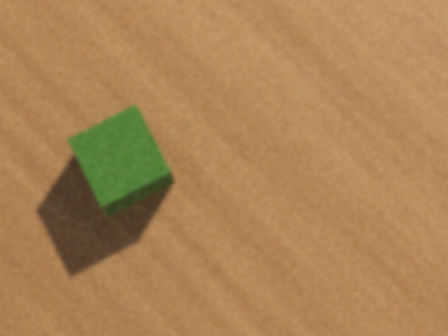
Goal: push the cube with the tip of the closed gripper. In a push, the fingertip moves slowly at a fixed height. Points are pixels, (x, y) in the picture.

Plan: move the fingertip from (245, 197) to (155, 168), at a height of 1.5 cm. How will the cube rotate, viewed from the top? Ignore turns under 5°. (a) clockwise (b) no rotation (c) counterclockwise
b
